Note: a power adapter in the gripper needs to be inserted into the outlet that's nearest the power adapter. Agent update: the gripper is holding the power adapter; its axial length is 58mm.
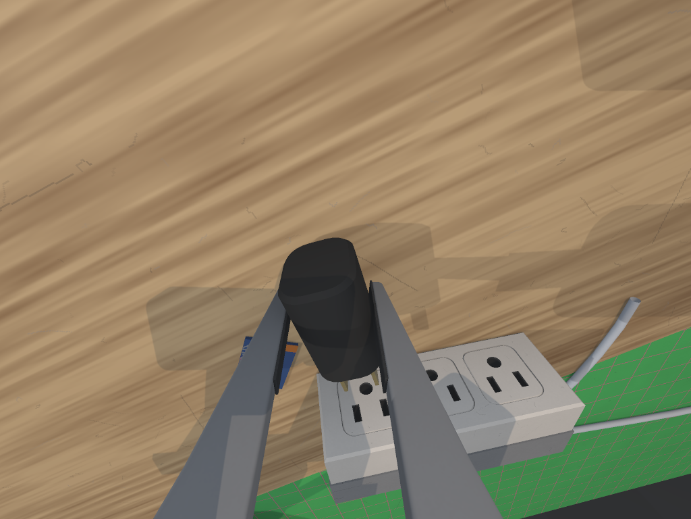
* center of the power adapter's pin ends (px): (360,371)
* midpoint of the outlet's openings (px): (368,399)
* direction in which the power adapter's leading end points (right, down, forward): [0.27, 0.78, 0.56]
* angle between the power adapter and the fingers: 88 degrees
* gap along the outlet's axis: 21.3 mm
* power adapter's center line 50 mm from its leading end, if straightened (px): (348,276)
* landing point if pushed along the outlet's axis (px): (364,400)
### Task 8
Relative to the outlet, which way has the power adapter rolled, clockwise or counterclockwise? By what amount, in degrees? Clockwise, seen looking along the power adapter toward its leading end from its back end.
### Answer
clockwise, 7 degrees
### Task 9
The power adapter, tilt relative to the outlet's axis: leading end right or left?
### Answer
right
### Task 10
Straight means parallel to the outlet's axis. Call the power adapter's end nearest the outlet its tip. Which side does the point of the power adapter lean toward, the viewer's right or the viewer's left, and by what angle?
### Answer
The viewer's right, 10°
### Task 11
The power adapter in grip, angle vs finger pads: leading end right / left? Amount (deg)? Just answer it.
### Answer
right, 17 degrees
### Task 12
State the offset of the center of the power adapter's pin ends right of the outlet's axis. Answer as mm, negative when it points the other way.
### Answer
-2.0
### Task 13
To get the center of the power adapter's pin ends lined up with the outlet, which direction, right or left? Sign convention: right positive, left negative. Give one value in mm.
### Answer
2.0
